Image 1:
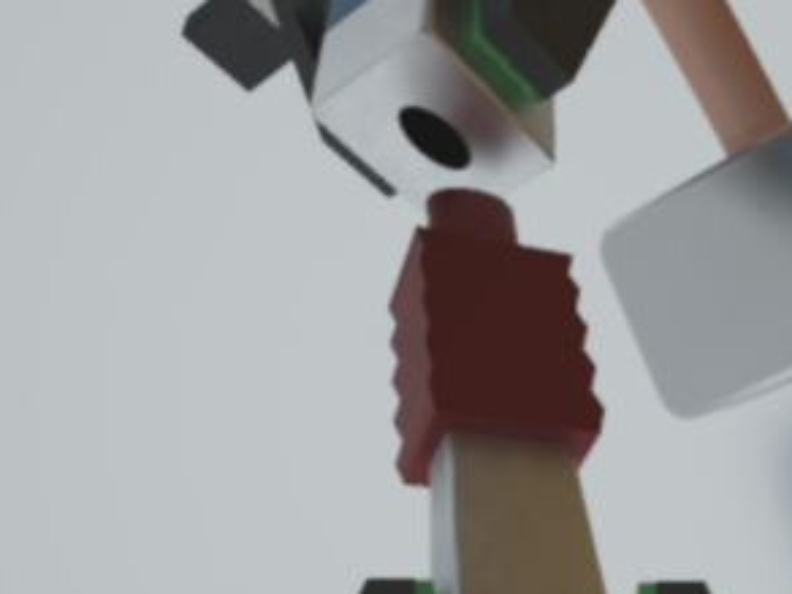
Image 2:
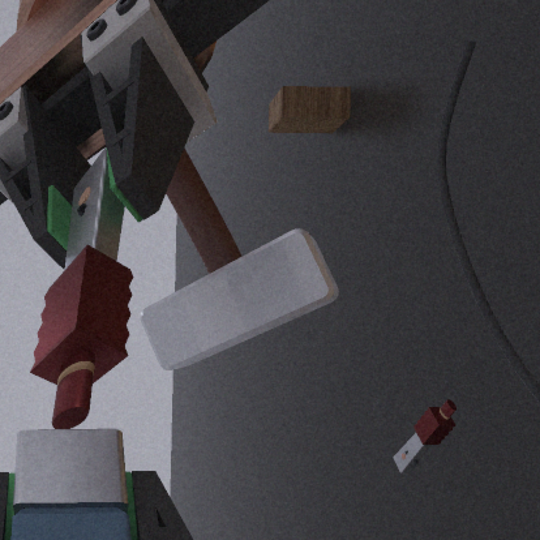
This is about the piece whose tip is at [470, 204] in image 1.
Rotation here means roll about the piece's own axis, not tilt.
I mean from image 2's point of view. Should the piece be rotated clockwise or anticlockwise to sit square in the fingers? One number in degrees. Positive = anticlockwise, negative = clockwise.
-19

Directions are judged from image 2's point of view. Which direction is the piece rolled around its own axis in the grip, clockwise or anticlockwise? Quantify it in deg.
19° anticlockwise

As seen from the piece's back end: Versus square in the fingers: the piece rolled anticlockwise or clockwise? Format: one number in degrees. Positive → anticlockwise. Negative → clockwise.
-19

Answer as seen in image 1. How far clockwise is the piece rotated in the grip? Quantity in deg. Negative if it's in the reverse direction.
19

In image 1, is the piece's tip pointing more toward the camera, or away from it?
Away
